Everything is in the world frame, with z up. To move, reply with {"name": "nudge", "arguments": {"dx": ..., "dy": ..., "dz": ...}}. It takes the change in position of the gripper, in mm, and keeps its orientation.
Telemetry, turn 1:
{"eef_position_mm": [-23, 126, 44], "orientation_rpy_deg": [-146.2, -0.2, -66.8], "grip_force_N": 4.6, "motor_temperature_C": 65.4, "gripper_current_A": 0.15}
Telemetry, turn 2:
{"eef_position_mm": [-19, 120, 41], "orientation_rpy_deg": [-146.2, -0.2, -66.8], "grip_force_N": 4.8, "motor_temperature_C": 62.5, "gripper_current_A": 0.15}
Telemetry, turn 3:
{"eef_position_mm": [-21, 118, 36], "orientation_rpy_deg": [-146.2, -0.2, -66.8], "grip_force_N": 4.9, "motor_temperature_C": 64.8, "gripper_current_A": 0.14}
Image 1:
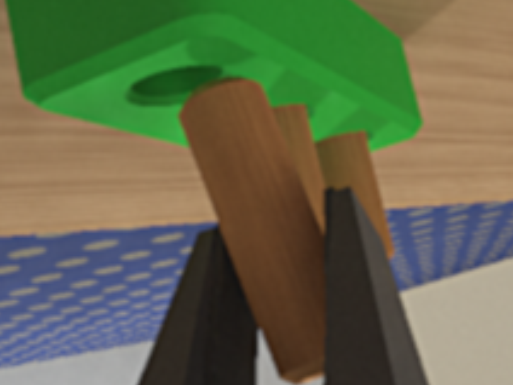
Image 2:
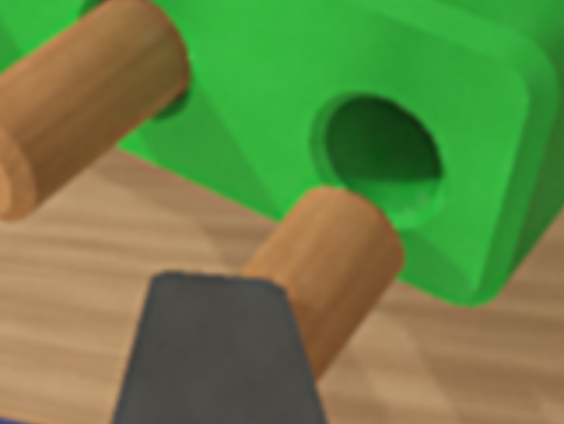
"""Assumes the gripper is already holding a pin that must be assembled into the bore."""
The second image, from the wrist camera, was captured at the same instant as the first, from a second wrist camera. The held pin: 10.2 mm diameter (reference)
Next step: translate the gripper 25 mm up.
{"name": "nudge", "arguments": {"dx": 0, "dy": 0, "dz": 25}}
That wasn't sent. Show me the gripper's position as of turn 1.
[-23, 126, 44]
